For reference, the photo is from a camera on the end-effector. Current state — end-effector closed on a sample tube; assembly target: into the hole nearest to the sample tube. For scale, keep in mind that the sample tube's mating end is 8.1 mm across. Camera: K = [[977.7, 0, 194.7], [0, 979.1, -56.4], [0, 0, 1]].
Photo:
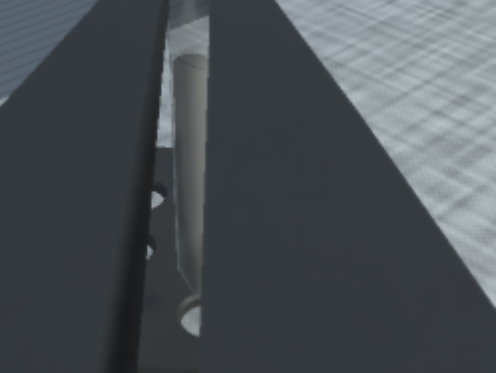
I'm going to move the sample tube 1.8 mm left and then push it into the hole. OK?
No. That move goes the wrong way. Shift the sample tube 1.8 mm right. Then push it straight in.
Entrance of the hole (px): [207, 313]
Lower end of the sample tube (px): [198, 295]
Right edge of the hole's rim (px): [235, 312]
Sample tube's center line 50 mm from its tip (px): [191, 75]
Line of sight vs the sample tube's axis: 49.1 degrees
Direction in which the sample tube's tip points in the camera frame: [0.03, 0.93, 0.36]
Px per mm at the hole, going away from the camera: 3.5
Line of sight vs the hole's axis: 48.2 degrees
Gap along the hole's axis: 4.9 mm
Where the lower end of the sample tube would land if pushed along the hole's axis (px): [199, 314]
